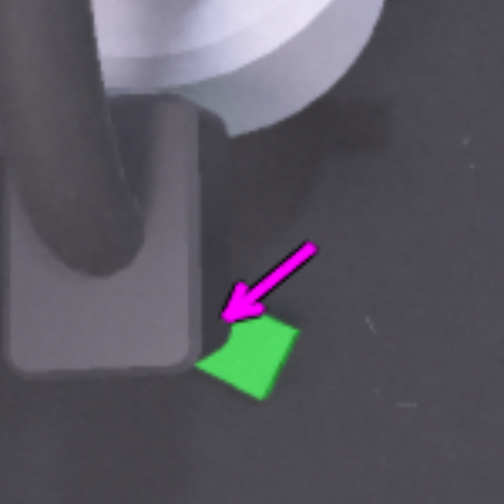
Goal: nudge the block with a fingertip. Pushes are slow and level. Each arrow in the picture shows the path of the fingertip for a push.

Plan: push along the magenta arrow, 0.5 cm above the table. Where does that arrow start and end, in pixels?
From (310, 248) to (229, 315)

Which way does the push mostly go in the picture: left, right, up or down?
left

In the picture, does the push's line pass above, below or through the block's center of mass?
Above it

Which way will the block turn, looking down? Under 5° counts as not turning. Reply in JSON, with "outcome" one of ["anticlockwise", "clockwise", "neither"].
{"outcome": "anticlockwise"}
